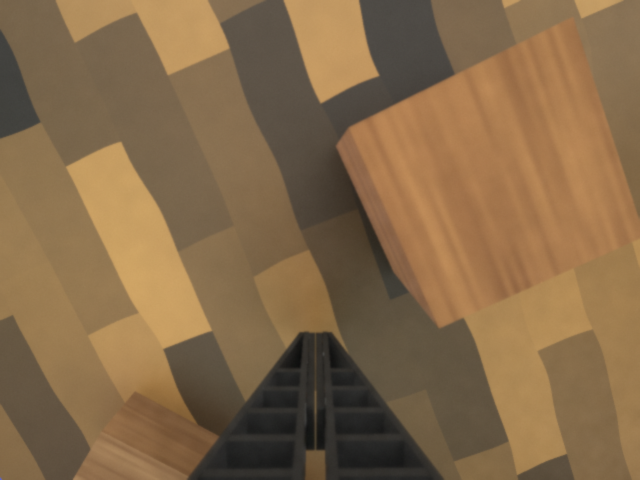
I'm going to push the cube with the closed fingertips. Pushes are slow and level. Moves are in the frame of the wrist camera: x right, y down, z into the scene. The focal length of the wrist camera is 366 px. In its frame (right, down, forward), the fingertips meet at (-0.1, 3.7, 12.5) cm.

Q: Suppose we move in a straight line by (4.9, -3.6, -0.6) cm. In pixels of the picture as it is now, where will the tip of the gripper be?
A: (465, 241)

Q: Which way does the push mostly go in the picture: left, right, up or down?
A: right

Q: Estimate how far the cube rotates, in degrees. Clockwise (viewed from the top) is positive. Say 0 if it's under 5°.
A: -35

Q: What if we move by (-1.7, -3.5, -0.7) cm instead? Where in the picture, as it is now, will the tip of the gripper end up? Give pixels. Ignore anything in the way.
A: (262, 245)

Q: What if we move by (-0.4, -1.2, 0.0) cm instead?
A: (302, 313)

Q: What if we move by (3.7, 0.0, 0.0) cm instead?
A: (422, 347)
